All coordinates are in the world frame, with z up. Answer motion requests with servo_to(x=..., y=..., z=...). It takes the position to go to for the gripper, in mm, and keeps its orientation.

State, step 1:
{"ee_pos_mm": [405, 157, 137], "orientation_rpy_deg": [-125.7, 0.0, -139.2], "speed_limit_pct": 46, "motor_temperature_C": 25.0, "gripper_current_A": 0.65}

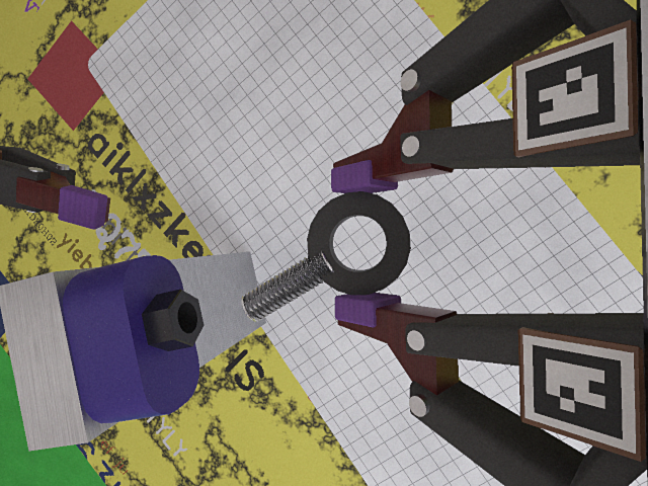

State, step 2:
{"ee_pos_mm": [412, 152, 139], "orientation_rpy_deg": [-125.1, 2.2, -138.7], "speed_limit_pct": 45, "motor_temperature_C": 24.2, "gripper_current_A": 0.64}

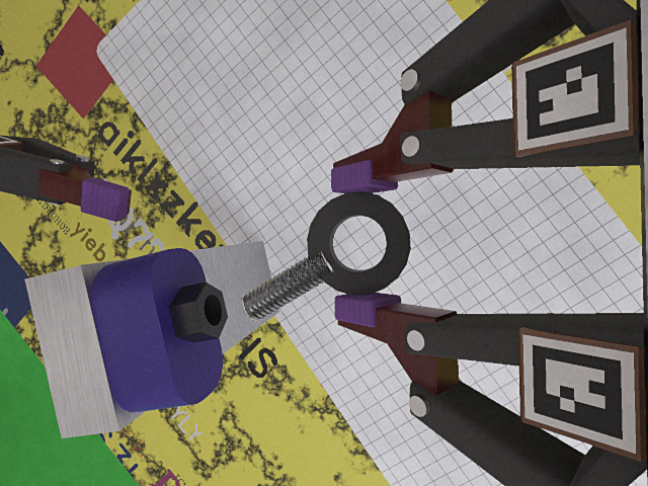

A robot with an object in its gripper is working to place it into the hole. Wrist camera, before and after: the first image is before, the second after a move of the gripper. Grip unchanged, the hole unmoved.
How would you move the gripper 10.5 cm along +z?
servo_to(x=412, y=152, z=244)
